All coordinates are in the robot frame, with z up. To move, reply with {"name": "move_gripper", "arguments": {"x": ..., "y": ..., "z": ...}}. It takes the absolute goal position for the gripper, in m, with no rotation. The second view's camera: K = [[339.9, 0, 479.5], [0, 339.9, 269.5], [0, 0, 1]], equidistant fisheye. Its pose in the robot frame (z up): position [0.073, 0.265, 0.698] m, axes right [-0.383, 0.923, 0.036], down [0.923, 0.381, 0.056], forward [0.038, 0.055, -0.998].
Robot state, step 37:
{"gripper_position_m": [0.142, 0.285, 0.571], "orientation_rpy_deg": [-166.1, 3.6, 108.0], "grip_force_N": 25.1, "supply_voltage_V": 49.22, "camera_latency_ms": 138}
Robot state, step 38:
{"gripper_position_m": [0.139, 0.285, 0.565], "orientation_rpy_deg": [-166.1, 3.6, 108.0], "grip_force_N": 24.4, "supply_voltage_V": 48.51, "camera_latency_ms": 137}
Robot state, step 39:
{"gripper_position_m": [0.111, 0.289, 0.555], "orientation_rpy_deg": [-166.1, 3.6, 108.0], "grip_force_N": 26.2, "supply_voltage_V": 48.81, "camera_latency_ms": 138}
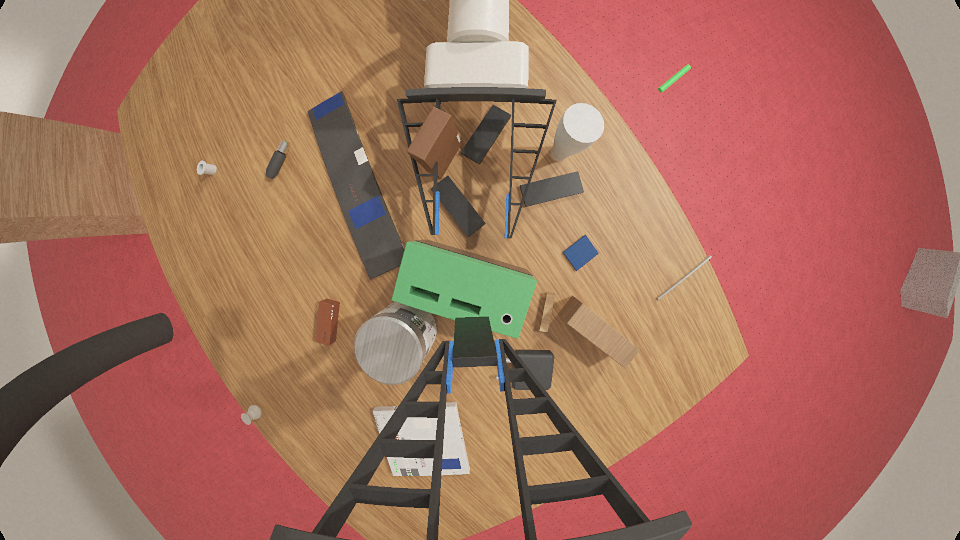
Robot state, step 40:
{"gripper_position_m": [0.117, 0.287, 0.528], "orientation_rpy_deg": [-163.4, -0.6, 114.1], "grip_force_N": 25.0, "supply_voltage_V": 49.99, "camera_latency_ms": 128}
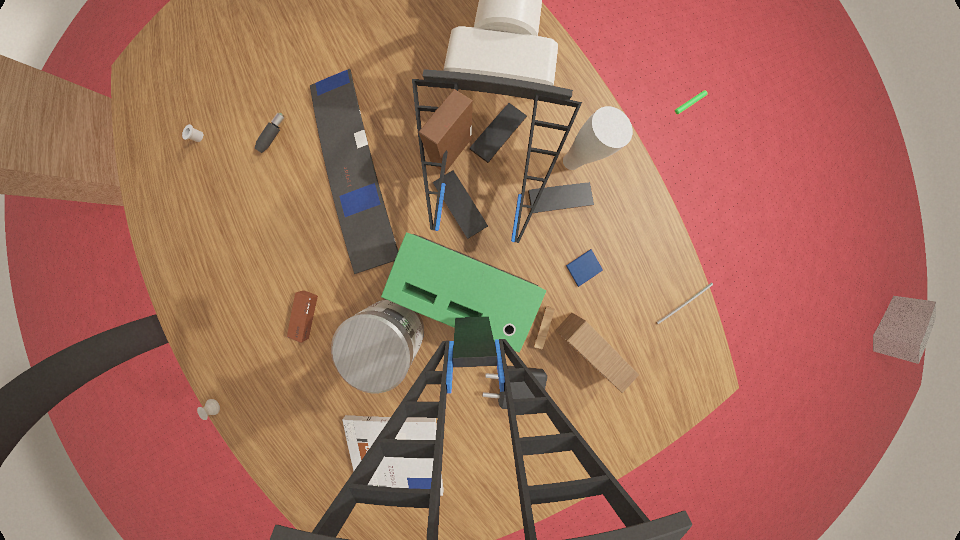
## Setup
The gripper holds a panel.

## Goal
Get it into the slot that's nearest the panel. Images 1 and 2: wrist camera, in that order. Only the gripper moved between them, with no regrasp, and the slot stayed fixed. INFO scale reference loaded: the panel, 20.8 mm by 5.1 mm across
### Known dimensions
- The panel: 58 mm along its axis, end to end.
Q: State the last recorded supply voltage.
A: 49.99 V
